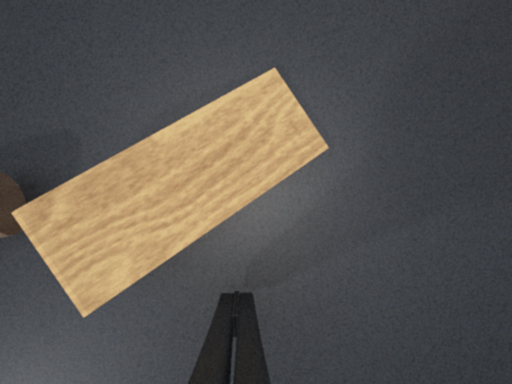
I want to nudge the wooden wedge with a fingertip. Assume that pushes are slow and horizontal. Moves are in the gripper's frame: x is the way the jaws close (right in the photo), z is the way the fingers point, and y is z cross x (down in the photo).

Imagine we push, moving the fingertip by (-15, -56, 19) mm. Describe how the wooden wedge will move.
It slides, and turns counterclockwise by about 30° (seen from above).

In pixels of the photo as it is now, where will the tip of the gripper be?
(202, 169)

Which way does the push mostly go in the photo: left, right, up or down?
up

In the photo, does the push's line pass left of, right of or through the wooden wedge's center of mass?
Right of it

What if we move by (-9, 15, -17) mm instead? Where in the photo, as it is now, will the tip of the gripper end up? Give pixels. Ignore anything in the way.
(214, 357)

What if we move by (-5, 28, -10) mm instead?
(226, 366)

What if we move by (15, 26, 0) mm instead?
(270, 346)

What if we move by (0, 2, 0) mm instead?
(237, 304)

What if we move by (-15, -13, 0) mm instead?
(202, 275)
